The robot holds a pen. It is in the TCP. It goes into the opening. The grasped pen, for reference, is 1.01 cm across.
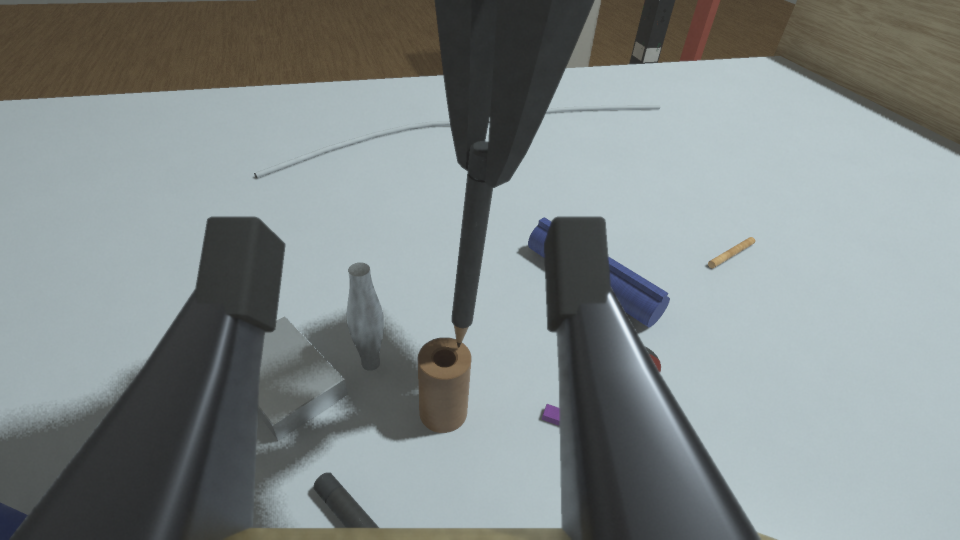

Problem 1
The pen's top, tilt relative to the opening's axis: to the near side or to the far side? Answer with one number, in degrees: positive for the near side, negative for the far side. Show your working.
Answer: If it were straight, the pen would be seen about 40° from end-on
It's seen about 38° from end-on
Its top leans 40 - 38 = 2° to the near side, so its lower end points to the far side
So: 2
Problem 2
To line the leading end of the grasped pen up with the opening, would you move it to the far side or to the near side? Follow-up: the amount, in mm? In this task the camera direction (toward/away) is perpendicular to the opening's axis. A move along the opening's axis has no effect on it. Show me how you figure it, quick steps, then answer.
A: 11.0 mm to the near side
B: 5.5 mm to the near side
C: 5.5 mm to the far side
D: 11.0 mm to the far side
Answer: Lower end at (458, 346), opening at (444, 357)
Gap along the axis ≈ 1.4 mm
Pushed straight in, it lands at (458, 348)
Its miss has a component of 8.7 px to the far side
Scale that way ≈ 1.58 px/mm
Offset = 8.7 / 1.58 = 5.5 mm
So: B
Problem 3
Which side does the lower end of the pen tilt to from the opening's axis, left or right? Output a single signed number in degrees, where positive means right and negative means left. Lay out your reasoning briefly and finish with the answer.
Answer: Lower end at (458, 346)
50 mm back along its center line: (468, 274)
If it were straight, that would be at (462, 271)
The difference has a component of 5.8 px right
At about 2.32 px/mm, that's 5.8 / 2.32 = 2.5 mm
Its top leans asin(2.5 / 50) = 3° that way, so its lower end points left
So: -3
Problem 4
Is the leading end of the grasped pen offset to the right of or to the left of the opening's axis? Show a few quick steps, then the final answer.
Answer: Lower end at (458, 346), opening at (444, 357)
Gap along the axis ≈ 1.4 mm
Pushed straight in, it lands at (458, 348)
Its miss has a component of 13.5 px right
Scale that way ≈ 2.03 px/mm
Offset = 13.5 / 2.03 = 6.7 mm
So: right
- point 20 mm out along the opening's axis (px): (445, 329)
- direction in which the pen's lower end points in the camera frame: [-0.11, 0.72, 0.68]
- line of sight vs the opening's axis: 39 degrees
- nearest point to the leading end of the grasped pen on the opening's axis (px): (444, 355)
